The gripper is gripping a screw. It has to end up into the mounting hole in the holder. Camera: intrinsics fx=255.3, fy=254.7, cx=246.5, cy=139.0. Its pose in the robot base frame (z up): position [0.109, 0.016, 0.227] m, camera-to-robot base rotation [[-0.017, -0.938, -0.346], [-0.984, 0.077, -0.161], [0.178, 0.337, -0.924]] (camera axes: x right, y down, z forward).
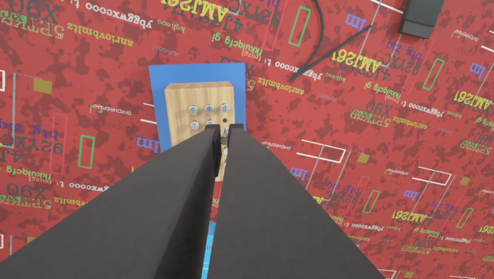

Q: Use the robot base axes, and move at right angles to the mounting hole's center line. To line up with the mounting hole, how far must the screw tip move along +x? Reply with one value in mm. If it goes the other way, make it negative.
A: 0

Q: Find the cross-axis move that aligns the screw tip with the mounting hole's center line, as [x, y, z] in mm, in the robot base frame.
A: [-0.1, -1.0, 0.0]

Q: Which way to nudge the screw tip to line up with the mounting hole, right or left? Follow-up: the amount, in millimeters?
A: right, 1 mm

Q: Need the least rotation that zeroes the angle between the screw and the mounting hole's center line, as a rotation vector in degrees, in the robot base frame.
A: [9, 0, 0]

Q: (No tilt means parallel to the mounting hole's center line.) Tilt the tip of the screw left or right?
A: Left

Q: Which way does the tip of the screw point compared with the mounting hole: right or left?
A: Right

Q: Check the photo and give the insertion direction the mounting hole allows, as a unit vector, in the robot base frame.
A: [0.00, 0.00, -1.00]
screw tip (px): (226, 129)
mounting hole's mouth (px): (225, 120)
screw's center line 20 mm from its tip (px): (225, 140)
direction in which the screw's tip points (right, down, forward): [-0.03, -0.35, 0.94]
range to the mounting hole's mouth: 18.9 cm
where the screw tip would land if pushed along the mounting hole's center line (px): (223, 120)
